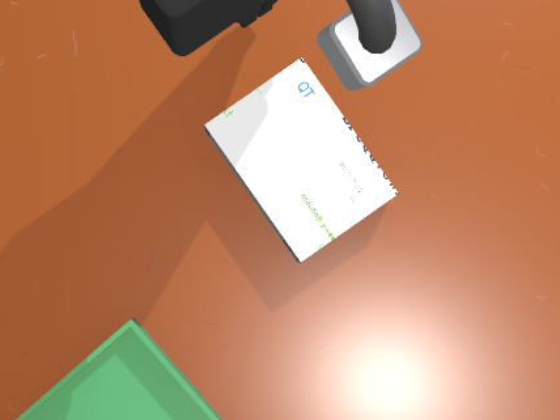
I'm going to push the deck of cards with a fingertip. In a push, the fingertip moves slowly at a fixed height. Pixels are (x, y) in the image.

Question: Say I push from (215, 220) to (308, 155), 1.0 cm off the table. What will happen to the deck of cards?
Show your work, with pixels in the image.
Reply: In the image, it goes mostly right.
The center of mass is at (299, 161).
The push's line passes through the center of mass.
Pushing right, through the center of mass, slides it with almost no turn.
Answer: It slides along with almost no turn.
